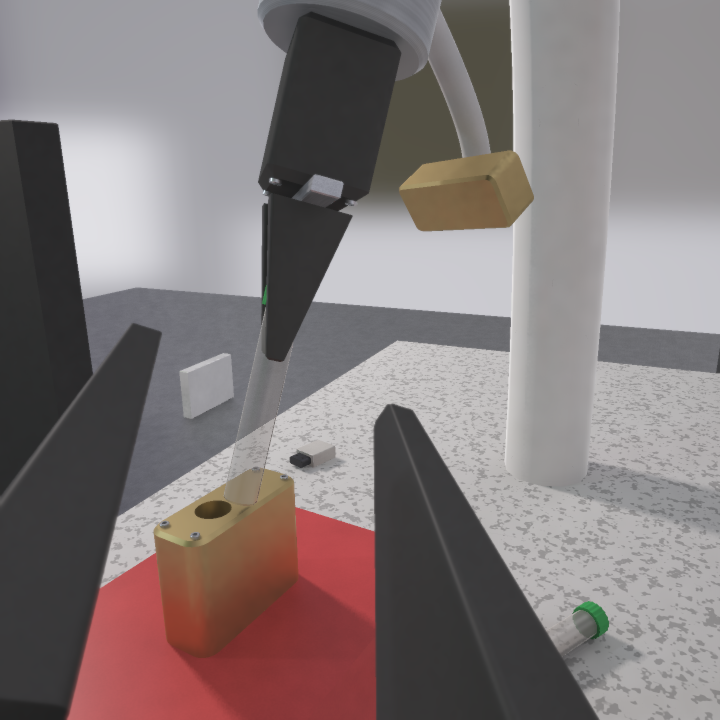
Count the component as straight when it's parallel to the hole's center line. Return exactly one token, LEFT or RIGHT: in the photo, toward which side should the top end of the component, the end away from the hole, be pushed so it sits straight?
LEFT
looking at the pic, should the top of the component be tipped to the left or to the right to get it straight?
left
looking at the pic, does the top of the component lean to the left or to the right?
right
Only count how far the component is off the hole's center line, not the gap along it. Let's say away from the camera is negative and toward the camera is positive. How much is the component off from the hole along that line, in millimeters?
+3.5 mm
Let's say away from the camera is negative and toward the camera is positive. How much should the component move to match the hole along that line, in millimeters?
-3.5 mm
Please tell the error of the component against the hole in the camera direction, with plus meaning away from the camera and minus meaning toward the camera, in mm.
-3.5 mm
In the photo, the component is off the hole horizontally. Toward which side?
The right side
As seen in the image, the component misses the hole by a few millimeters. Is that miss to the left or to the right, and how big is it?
To the right, 11.6 mm
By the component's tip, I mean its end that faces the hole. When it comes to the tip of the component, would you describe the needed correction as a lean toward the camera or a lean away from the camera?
Away
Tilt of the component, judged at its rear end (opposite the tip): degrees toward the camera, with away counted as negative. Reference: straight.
-9°
